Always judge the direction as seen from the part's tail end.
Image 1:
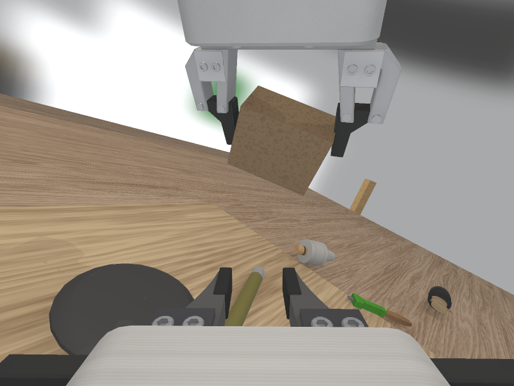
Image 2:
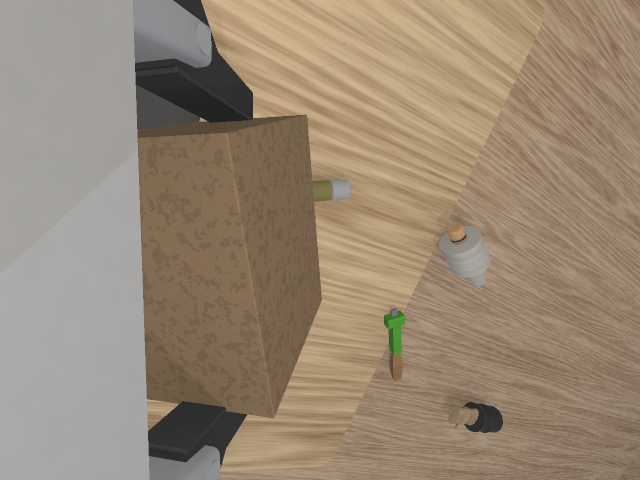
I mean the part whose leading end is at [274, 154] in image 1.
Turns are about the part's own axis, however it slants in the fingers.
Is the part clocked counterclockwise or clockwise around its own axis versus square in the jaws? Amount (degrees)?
19° counterclockwise

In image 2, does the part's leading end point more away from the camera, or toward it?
away
